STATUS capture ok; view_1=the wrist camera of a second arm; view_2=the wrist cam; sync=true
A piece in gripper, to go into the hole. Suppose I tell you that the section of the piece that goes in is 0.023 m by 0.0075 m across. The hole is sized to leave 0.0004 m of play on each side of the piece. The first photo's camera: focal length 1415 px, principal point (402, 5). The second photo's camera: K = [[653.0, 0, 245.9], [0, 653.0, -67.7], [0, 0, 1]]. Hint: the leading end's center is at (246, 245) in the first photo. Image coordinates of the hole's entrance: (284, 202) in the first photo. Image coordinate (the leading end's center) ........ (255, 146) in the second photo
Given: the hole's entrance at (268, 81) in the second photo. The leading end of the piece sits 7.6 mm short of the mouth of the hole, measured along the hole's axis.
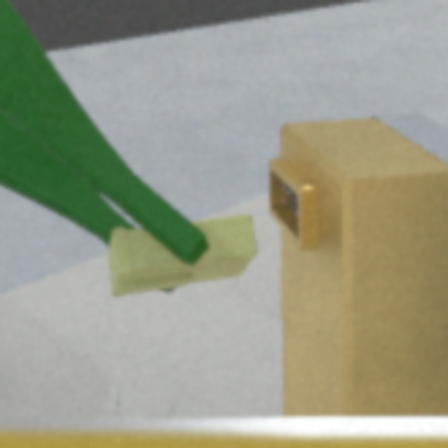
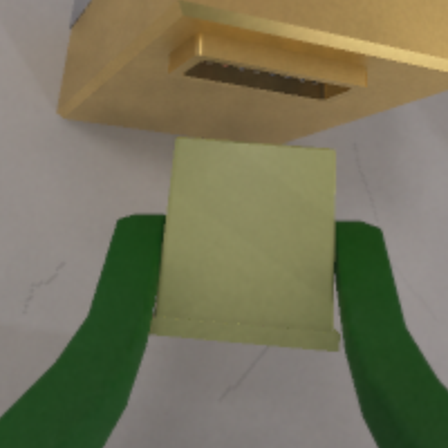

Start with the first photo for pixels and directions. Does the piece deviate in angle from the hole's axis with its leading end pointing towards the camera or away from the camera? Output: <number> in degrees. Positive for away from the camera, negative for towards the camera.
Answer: -1.4
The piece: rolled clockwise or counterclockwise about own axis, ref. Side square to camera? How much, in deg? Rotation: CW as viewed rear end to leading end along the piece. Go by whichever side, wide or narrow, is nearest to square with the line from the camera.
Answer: counterclockwise, 10.1°
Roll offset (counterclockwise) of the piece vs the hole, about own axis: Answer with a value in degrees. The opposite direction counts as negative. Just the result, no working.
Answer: 26.7
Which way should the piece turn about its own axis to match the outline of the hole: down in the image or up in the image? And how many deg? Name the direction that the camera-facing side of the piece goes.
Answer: down, 26.7°
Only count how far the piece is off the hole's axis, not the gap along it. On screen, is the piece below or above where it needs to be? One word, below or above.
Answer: below
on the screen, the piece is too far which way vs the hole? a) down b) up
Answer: a
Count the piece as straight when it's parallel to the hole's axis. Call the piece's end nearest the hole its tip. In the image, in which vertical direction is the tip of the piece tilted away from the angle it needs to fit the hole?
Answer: Up
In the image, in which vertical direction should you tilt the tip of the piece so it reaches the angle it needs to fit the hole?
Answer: Down
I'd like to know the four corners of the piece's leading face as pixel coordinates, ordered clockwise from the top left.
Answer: (251, 212), (258, 253), (241, 276), (235, 238)
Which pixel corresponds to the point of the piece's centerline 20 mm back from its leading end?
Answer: (137, 261)
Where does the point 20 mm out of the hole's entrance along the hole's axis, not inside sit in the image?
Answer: (176, 211)
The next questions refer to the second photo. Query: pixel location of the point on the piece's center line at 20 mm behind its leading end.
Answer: (244, 301)
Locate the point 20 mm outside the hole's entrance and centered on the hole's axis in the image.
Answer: (264, 235)
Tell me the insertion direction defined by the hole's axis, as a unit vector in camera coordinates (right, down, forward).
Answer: [0.04, -0.88, 0.48]
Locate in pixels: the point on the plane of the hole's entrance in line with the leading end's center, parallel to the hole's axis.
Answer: (257, 94)
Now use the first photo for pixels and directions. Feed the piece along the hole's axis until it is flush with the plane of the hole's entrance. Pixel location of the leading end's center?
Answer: (286, 242)
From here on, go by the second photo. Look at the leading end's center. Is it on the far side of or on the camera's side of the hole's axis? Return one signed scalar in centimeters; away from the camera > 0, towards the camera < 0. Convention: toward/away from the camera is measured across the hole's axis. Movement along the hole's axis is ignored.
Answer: 0.72
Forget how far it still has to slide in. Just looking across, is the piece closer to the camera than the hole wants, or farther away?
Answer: farther away
